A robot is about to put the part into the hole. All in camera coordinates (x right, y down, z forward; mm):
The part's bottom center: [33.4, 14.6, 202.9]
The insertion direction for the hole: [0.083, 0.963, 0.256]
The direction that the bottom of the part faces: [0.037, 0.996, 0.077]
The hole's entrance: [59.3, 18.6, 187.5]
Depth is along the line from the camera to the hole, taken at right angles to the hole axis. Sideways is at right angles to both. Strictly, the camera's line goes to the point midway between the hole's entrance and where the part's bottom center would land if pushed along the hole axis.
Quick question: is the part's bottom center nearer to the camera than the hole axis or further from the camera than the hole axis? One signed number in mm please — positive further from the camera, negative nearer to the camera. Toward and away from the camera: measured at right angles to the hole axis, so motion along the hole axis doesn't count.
+9.9
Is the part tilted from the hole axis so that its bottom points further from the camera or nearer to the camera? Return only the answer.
nearer
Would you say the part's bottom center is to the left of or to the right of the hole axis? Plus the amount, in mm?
left, 28.6 mm
